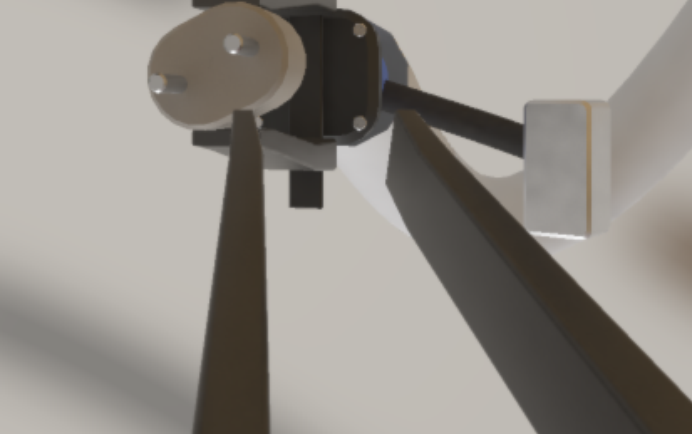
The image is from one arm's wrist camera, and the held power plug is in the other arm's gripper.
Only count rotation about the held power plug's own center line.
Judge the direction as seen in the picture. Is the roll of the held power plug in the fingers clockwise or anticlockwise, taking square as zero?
Anticlockwise
